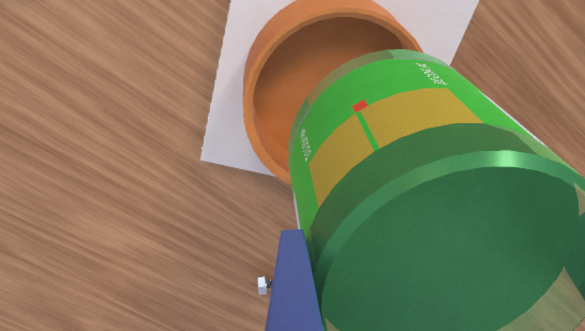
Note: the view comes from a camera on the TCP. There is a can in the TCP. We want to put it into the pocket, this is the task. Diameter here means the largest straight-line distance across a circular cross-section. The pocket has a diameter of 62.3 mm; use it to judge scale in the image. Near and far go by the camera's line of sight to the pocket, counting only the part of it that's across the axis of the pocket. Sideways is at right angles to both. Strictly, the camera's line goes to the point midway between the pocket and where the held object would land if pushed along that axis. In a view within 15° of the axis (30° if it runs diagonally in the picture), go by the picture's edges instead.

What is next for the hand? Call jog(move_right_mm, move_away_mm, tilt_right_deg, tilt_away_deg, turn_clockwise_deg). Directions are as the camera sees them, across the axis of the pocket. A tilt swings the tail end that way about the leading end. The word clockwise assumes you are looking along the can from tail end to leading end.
jog(-8.5, -5.5, -1, 2, 0)
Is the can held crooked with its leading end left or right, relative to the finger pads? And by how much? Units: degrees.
0 degrees
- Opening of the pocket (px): [338, 110]
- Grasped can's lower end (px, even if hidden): [382, 148]
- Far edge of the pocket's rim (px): [369, 178]
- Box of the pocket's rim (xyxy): [252, 19, 424, 186]
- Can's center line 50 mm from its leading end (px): [427, 231]
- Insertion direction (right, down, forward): [-0.07, -0.60, 0.80]
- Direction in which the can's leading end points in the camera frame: [-0.06, -0.57, 0.82]
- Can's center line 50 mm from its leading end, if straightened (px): [426, 238]
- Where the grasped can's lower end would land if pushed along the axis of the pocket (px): [365, 113]
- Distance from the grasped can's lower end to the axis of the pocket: 10.1 mm
